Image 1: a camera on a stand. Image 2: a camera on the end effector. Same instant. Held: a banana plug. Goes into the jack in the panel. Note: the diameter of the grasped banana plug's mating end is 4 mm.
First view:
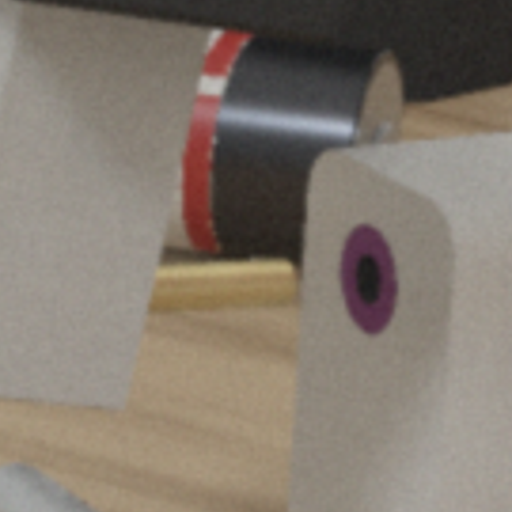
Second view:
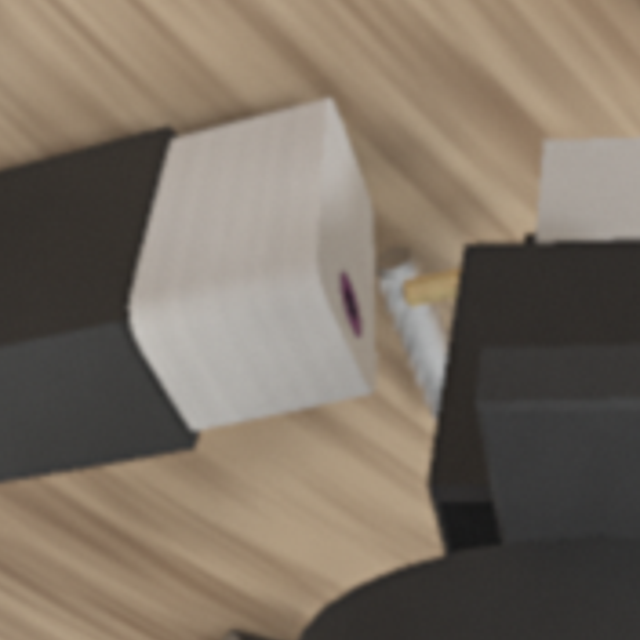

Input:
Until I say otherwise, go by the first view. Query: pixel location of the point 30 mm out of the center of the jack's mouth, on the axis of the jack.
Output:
[50, 317]

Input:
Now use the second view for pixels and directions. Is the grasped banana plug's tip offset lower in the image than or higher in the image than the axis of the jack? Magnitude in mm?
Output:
Lower, 0.3 mm

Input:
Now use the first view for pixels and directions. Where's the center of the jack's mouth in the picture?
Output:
[368, 279]

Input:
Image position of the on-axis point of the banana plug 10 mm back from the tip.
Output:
[184, 287]

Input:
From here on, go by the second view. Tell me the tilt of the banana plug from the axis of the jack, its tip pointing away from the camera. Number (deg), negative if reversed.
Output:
+3

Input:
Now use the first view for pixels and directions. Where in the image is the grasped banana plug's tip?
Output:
[289, 282]

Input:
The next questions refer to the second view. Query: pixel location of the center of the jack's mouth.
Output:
[350, 304]

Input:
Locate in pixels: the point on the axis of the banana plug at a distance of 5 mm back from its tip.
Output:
[439, 287]

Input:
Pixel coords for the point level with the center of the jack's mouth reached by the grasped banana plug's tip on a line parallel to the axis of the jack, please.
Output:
[350, 306]

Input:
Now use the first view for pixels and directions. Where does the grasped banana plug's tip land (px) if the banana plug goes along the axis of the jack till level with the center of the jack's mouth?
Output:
[369, 273]

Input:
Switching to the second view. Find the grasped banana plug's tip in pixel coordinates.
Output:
[404, 294]

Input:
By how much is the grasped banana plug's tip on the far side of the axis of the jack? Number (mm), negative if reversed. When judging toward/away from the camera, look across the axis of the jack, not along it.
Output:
-0.5

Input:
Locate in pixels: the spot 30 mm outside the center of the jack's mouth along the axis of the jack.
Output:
[560, 252]

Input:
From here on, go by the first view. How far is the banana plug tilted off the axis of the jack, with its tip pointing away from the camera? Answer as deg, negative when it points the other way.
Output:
+1
